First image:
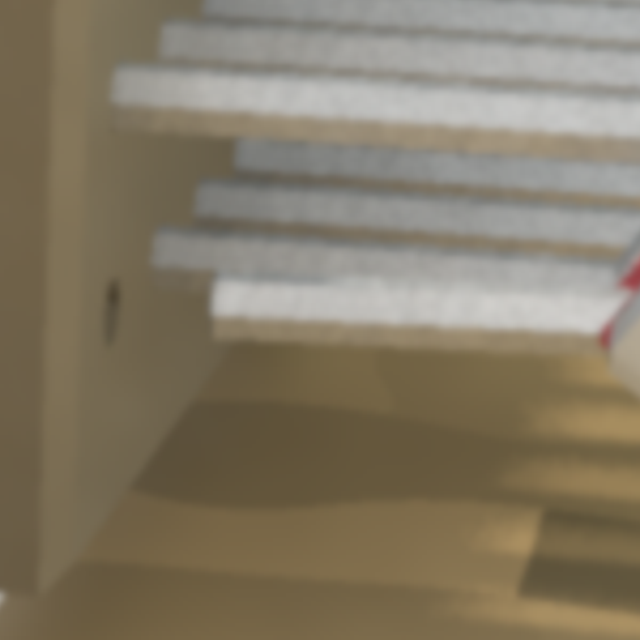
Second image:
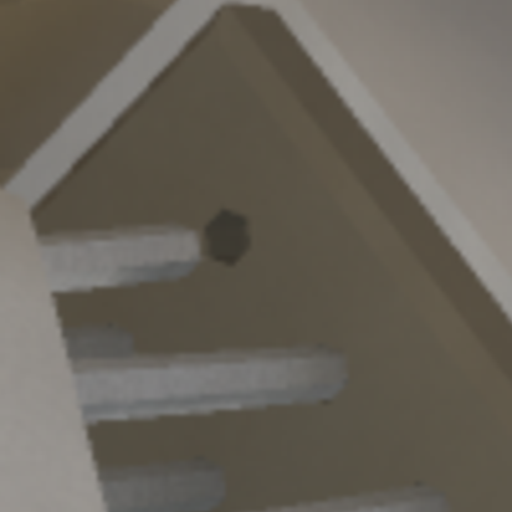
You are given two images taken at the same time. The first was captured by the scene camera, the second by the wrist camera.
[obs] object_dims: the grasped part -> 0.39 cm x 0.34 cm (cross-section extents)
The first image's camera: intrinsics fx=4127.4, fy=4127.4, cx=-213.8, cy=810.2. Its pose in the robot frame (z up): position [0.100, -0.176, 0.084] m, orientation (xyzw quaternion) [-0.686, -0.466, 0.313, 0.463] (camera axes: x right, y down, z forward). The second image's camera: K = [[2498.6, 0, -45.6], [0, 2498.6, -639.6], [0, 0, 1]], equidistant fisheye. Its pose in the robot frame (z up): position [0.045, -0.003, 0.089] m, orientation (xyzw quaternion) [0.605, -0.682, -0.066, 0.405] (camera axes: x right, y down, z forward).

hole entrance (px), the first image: [111, 312]
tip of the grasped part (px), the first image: [211, 304]
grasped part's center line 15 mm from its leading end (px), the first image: [474, 316]
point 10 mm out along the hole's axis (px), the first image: [282, 325]
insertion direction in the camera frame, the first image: [-0.96, -0.11, 0.26]
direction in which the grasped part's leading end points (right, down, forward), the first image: [-0.98, -0.07, 0.18]
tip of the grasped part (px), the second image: [182, 249]
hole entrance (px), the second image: [227, 237]
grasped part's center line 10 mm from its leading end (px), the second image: [86, 259]
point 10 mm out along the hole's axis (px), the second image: [144, 237]
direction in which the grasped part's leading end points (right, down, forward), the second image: [0.71, 0.19, 0.68]
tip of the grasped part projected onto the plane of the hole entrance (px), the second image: [229, 249]
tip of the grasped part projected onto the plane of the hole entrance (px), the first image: [113, 297]
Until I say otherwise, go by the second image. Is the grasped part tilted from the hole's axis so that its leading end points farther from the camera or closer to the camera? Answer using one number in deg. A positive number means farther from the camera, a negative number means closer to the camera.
-4
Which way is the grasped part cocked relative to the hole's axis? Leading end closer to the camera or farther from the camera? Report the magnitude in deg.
4° closer
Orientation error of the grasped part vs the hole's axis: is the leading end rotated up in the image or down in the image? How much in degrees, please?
4° up
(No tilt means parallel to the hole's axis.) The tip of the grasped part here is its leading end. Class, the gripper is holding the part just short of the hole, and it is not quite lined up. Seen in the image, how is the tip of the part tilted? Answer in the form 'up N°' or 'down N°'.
up 4°
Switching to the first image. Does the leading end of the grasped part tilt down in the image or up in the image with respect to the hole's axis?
down
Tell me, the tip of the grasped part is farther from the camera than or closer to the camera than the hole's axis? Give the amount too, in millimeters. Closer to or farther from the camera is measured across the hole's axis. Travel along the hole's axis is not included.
0 mm
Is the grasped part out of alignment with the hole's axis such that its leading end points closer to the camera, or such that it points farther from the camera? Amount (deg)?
5° closer
